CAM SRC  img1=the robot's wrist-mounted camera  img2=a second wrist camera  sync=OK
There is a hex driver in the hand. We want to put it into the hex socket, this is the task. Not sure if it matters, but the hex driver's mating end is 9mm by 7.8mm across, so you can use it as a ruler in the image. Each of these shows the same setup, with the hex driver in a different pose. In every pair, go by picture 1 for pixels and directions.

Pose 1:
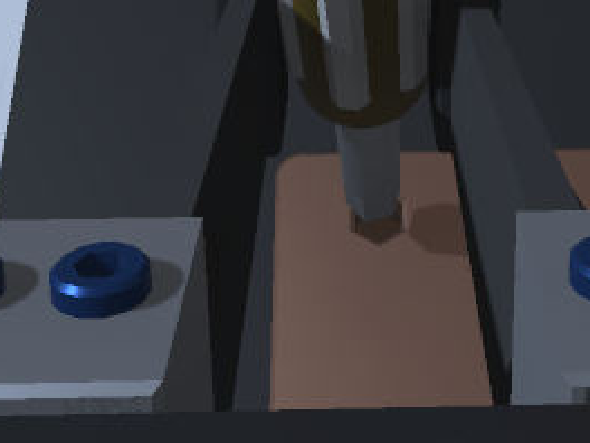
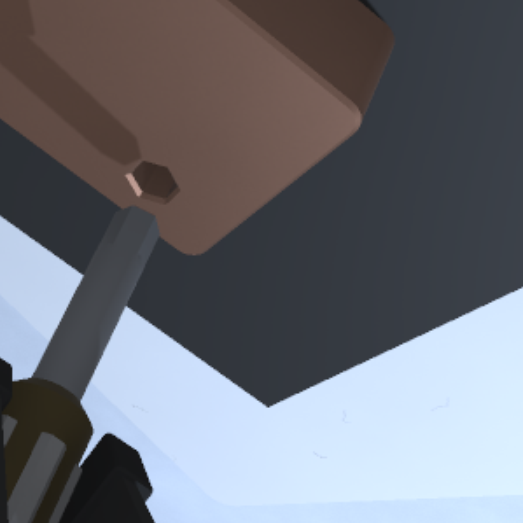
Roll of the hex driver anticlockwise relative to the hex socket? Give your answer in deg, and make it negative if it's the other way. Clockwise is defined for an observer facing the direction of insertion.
-17
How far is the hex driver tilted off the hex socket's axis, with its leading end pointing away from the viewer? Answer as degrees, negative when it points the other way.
0
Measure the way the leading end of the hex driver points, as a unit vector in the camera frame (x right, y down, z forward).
[0.03, 0.55, 0.84]

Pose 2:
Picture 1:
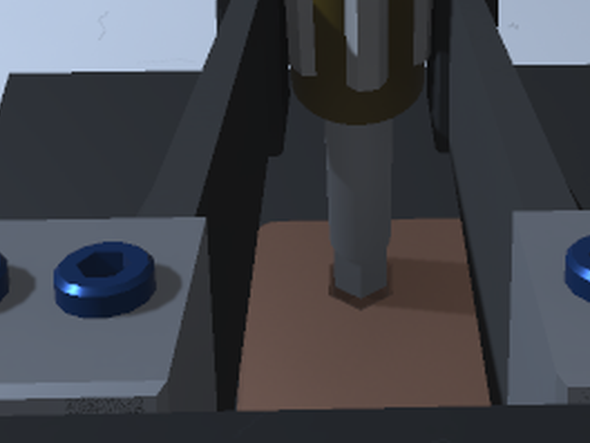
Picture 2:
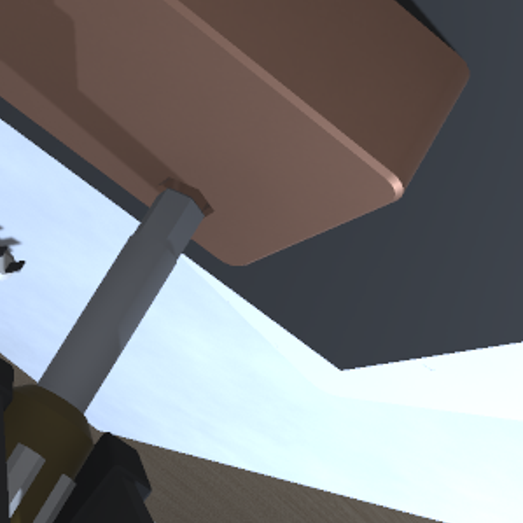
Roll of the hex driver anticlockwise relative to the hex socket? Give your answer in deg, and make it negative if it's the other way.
0
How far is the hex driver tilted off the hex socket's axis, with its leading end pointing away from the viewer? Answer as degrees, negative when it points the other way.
0
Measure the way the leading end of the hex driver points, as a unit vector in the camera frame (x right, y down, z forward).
[0.00, 0.76, 0.65]

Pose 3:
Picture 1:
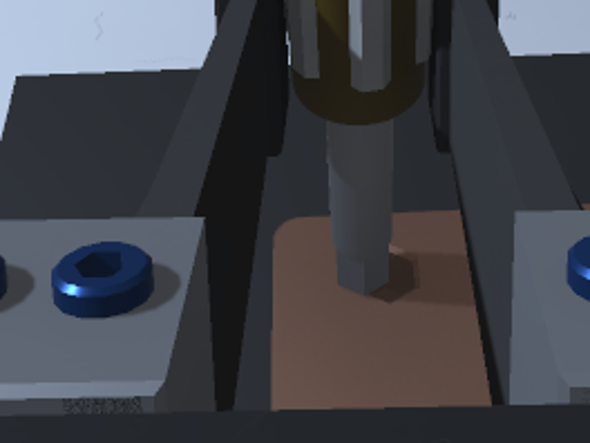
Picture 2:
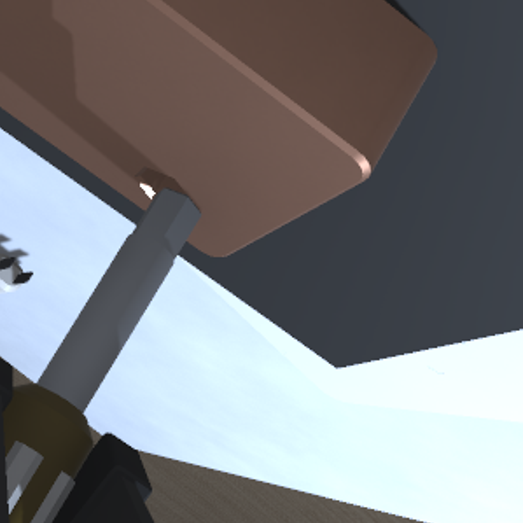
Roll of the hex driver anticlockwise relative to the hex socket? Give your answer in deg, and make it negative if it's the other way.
1
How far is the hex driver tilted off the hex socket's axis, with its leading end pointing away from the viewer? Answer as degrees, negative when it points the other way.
0
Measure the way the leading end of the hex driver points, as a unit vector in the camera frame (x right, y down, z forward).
[0.00, 0.75, 0.66]
